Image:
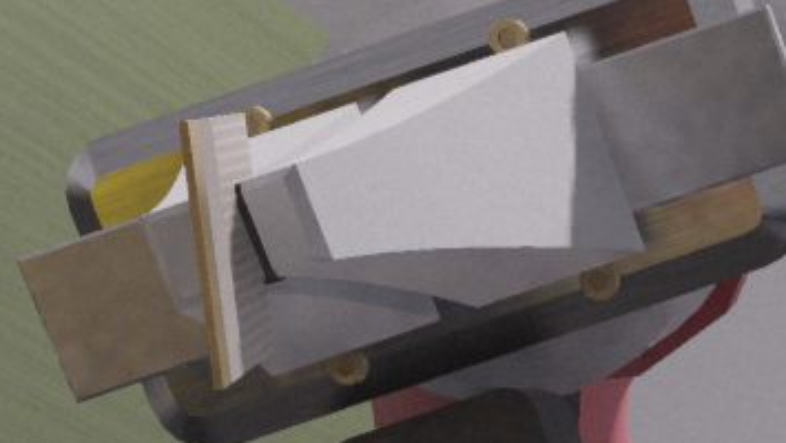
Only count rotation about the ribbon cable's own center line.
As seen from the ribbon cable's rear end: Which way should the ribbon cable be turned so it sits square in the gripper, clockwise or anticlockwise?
clockwise
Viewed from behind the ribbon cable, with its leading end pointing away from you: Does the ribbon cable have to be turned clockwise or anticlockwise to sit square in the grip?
clockwise
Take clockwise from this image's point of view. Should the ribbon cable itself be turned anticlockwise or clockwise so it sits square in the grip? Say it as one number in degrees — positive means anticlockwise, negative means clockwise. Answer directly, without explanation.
16
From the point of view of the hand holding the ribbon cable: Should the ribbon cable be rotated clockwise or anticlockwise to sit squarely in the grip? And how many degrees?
16° clockwise
